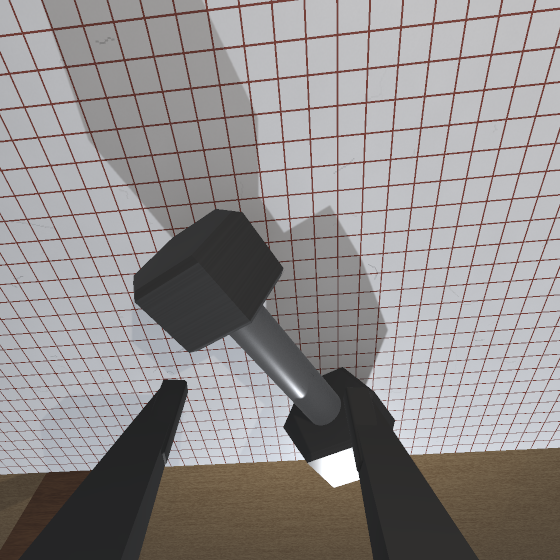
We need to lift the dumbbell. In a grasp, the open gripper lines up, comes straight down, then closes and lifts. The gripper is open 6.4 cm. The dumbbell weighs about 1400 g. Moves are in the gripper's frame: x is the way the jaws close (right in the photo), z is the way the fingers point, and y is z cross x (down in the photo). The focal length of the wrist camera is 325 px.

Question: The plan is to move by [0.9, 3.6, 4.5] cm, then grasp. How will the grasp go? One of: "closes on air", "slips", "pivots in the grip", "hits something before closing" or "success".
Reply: slips

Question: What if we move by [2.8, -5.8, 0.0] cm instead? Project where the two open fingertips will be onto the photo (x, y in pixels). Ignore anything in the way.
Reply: [260, 266] and [459, 276]

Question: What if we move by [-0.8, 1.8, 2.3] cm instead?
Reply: [185, 372] and [314, 378]

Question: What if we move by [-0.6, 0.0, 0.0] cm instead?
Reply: [173, 385] and [329, 392]

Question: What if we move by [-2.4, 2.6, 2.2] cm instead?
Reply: [154, 385] and [281, 390]

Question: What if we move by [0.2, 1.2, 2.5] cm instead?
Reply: [205, 362] and [335, 367]

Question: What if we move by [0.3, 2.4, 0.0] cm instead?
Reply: [200, 423] and [343, 429]
